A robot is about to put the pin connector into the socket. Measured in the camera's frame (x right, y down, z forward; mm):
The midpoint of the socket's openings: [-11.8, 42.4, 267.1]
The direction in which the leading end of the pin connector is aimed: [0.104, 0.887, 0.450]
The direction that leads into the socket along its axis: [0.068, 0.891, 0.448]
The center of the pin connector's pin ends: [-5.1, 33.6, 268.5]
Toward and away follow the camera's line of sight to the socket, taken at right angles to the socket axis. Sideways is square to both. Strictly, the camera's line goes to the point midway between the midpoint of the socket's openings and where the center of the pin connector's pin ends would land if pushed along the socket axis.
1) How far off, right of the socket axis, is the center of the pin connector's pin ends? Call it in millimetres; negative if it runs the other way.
8

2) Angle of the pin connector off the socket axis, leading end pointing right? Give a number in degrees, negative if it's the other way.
2

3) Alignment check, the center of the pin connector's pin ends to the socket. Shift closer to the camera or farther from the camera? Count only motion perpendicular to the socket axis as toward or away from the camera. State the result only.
closer
